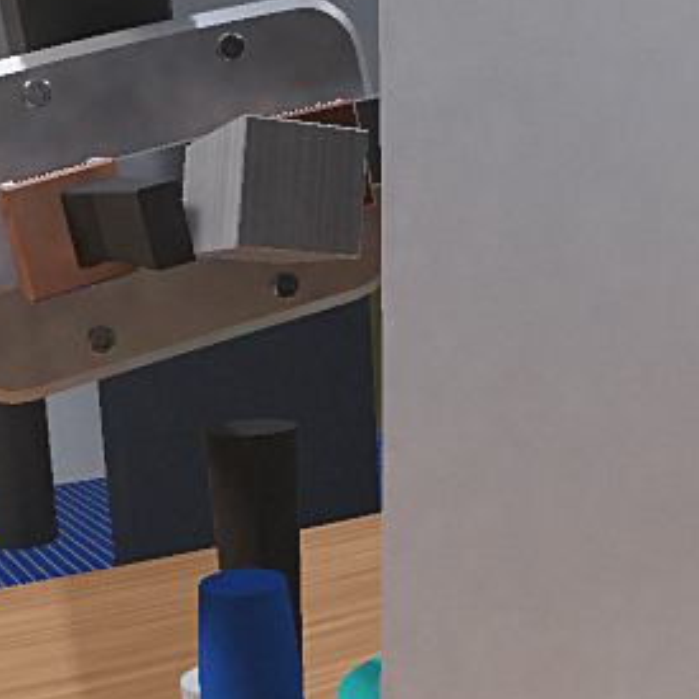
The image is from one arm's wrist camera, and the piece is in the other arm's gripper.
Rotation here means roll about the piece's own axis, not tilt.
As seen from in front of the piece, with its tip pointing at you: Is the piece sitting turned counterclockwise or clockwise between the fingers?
Clockwise
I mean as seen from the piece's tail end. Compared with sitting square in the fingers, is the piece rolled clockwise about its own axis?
No
